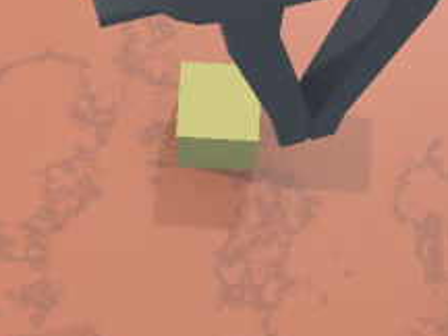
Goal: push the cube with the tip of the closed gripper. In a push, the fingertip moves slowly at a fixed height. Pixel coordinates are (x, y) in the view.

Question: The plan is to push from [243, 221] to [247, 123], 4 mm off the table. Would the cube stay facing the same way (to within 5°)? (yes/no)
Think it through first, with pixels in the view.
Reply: In the view, it goes mostly up.
The center of mass is at [218, 116]. Projected to the push's height, it's at [217, 127].
The push's line passes right of the center of mass.
Pushing up, right of the center of mass, turns it counterclockwise.
Answer: no
